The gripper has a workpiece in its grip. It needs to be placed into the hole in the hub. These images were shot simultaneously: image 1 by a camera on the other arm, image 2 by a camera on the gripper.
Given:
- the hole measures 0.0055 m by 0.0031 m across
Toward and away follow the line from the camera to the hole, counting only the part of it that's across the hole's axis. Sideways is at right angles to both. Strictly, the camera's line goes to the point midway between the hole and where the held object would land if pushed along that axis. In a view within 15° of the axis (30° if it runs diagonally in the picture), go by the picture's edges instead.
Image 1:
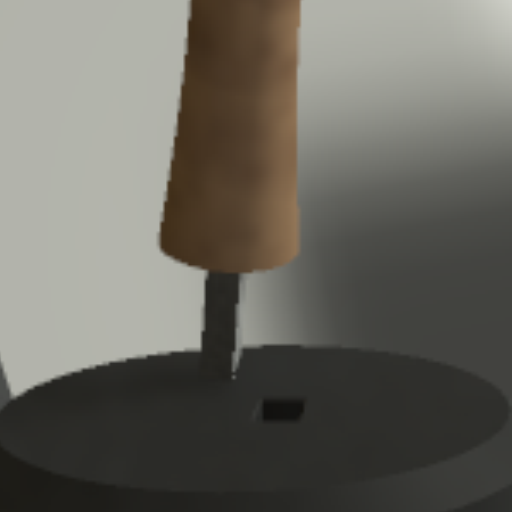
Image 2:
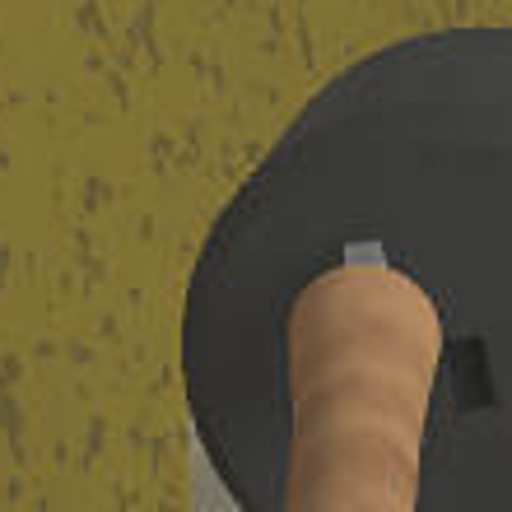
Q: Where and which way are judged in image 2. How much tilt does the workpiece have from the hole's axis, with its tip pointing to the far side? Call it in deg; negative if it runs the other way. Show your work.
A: If it were straight, the workpiece would be seen about 22° from end-on
It's seen about 27° from end-on
Its tail end leans 27 - 22 = 5° to the far side, so its tip points to the near side
Answer: -5

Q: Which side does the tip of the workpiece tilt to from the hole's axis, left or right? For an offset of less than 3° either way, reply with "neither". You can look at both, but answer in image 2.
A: Left

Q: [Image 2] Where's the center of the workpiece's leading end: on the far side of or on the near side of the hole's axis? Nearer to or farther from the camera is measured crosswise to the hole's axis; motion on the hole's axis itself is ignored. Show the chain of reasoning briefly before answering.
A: Image 2: tip at (370, 271), hole at (468, 375)
Image 1: tip at (220, 366), hole at (279, 408)
Let g be the gap along the axis, d the offset away from image 2's camera, and s the offset to the right in image 2
s ≈ -9.6 mm
In image 2 it looks -4.5 mm out along the axis: 0.39 g + 0.92 d + 0.06 s = -4.5
In image 1 it looks 3.3 mm out along the axis: 0.96 g - 0.21 d - 0.18 s = 3.3
Solving: g = 0.6 mm, d = -4.5 mm
Answer: Near side
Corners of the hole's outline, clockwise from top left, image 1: (262, 397), (304, 397), (297, 420), (253, 420)
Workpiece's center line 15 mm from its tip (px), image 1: (233, 178)
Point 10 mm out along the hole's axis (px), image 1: (276, 270)
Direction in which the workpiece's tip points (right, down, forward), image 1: [-0.11, 0.93, 0.34]
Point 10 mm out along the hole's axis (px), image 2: (448, 429)
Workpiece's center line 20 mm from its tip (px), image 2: (358, 412)
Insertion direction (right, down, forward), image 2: [0.09, -0.28, 0.96]
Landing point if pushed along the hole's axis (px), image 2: (371, 268)
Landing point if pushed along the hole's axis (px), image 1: (220, 374)
